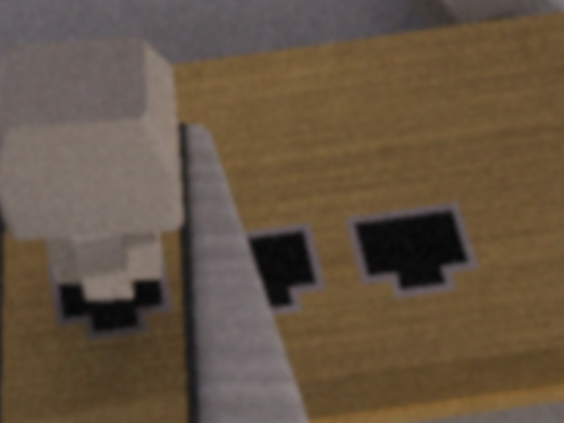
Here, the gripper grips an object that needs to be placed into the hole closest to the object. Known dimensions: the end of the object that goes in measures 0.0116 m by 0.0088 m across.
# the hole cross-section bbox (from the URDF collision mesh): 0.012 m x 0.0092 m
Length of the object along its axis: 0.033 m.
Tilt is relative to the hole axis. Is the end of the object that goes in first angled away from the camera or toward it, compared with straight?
toward

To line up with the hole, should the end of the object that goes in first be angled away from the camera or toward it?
away

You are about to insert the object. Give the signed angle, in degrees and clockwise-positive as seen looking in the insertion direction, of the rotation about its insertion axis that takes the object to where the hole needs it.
-7°

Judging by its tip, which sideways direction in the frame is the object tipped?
Right

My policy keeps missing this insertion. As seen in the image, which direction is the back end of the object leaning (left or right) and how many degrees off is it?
Left, 5 degrees
